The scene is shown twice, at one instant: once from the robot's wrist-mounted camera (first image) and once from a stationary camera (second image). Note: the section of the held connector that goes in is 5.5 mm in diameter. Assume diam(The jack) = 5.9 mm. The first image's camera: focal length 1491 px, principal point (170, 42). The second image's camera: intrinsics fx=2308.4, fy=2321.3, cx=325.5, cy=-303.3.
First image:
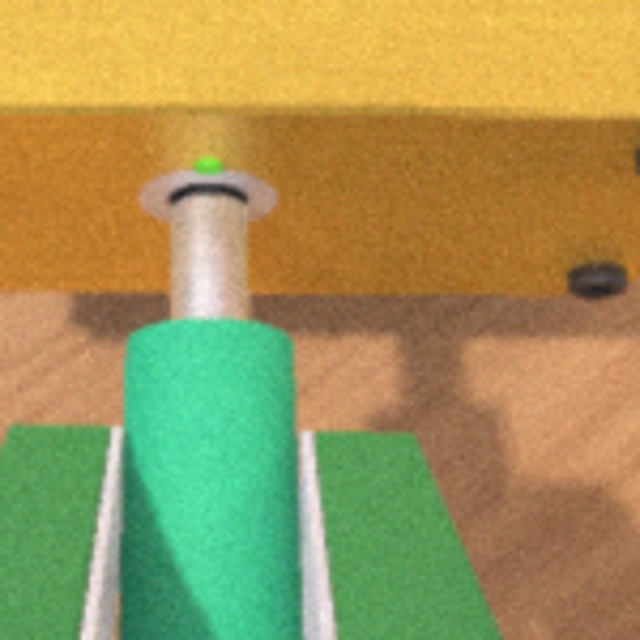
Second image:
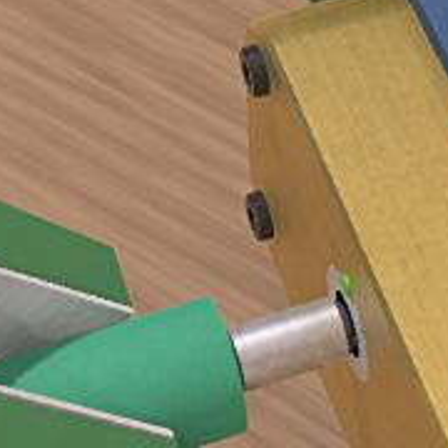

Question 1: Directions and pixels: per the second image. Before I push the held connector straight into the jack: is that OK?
Yes. It's lined up and straight, so slide it straight in.

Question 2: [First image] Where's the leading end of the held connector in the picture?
(208, 201)

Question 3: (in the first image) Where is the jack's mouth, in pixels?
(208, 199)

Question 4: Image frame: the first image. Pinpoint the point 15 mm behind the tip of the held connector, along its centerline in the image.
(209, 404)

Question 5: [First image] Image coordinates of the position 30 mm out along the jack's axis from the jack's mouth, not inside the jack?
(207, 639)

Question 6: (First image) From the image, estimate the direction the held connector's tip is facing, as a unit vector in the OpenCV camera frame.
[0.01, -0.86, 0.51]

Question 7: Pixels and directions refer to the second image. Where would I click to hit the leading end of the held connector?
(346, 325)

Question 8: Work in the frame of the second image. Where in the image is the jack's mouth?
(347, 323)

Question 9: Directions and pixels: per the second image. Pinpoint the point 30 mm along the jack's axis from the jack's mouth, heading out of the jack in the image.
(10, 431)

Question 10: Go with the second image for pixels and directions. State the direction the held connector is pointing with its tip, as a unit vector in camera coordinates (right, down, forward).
[0.94, -0.23, 0.26]

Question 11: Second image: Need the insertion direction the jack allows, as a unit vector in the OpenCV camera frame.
[0.94, -0.23, 0.25]

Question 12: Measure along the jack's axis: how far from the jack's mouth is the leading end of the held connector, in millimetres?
0.2 mm

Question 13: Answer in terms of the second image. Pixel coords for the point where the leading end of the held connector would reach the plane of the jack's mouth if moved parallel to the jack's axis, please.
(348, 324)

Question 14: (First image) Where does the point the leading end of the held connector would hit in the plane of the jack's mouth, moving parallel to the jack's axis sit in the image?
(208, 199)
